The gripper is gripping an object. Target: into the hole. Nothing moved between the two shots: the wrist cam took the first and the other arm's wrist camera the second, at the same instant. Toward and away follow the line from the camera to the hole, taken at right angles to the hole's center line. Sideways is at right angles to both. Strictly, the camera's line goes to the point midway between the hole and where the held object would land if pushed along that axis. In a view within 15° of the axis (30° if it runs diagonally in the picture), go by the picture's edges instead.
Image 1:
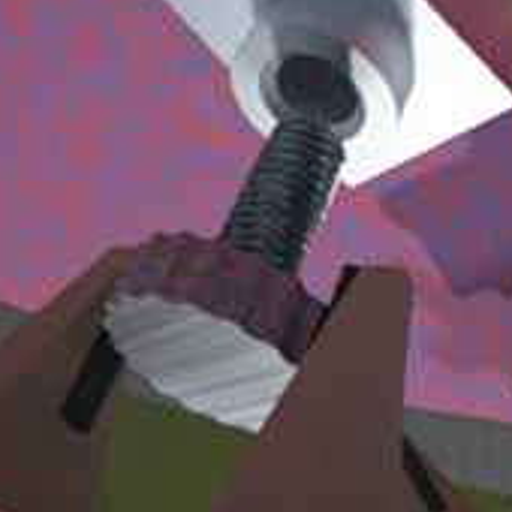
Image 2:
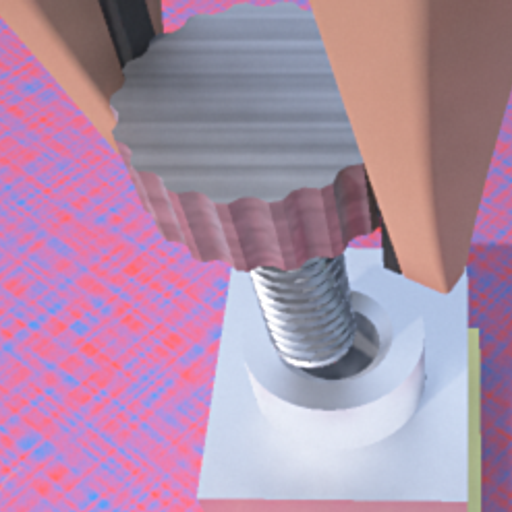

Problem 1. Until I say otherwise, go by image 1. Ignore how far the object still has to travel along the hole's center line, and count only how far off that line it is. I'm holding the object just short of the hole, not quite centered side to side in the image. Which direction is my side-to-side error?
Rightward.
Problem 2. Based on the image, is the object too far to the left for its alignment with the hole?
No
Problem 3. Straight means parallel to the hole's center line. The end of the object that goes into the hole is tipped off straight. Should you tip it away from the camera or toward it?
away
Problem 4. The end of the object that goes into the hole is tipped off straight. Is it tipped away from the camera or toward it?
toward
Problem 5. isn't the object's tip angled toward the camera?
yes
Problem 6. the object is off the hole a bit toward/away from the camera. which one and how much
away, 3.3 mm
